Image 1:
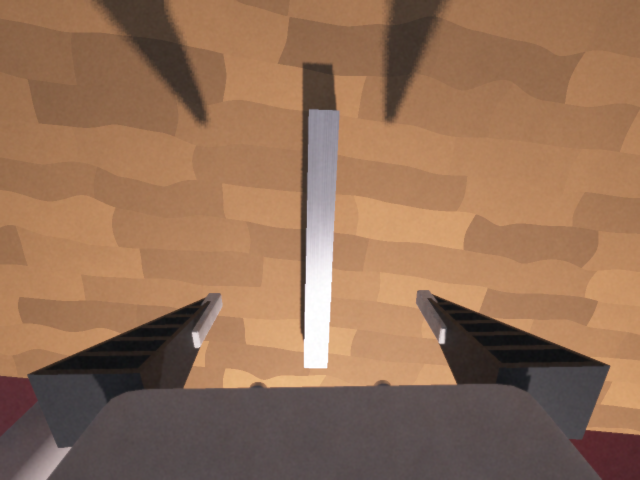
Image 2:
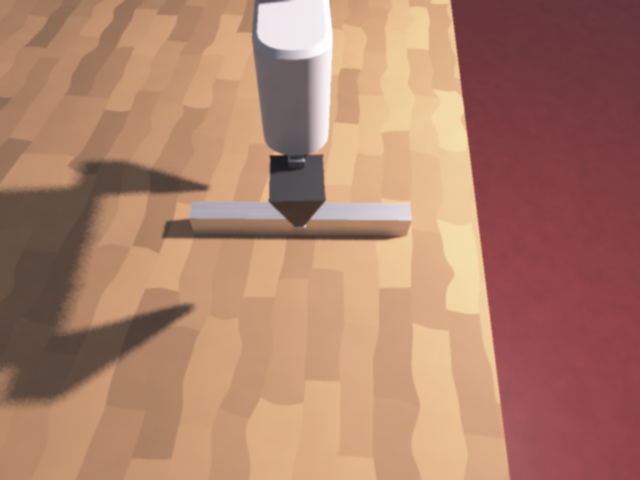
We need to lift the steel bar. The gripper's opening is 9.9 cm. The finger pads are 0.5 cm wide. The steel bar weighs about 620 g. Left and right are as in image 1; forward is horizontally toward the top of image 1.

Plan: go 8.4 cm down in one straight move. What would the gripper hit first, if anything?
The table
